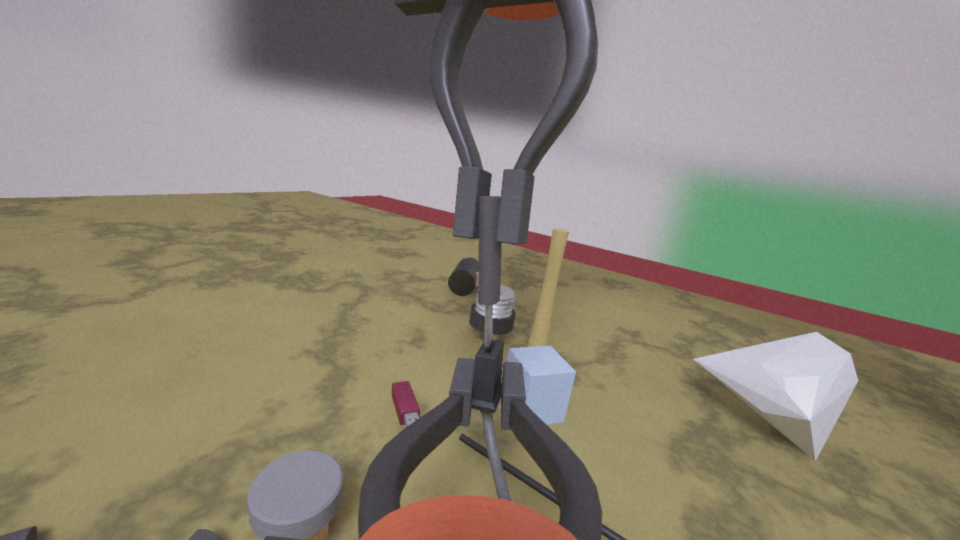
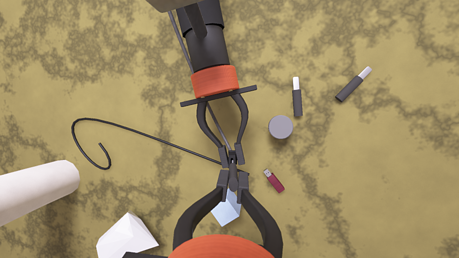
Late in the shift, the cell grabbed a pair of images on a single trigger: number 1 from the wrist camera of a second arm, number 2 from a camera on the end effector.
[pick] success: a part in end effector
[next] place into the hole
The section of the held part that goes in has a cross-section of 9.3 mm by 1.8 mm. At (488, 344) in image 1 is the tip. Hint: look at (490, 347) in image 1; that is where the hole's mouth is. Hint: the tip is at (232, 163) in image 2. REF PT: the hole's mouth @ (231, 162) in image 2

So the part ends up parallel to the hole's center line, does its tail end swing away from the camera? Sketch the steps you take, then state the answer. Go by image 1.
If it were straight, the part would be seen about 62° from end-on
It's seen about 64° from end-on
Its tail end leans 64 - 62 = 2° away from the camera, so its tip points towards the camera
So: no

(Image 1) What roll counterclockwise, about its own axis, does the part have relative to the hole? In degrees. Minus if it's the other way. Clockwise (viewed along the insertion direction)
3

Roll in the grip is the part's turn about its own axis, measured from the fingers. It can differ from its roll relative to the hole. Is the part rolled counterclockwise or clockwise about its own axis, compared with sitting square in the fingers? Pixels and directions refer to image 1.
counterclockwise

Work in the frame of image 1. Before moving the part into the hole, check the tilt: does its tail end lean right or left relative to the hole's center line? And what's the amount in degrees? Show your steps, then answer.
Tip at (488, 344)
50 mm back along its center line: (490, 226)
If it were straight, that would be at (495, 226)
The difference has a component of 4.7 px left
At about 2.59 px/mm, that's 4.7 / 2.59 = 1.8 mm
Its tail end leans asin(1.8 / 50) = 2° that way, so its tip points right
So: left, 2 degrees
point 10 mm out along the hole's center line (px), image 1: (491, 325)
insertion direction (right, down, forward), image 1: [-0.05, 0.96, 0.29]
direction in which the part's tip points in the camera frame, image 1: [-0.01, 0.97, 0.26]
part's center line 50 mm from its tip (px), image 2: (233, 179)
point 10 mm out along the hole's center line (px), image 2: (231, 164)
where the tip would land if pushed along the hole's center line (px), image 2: (232, 163)
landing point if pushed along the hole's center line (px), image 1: (488, 345)

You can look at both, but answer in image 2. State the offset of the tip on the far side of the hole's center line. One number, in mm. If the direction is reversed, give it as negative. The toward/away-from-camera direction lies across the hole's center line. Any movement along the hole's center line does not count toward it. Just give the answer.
1.0

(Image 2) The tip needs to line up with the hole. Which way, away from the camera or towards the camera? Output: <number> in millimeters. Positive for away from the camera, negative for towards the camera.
-1.0
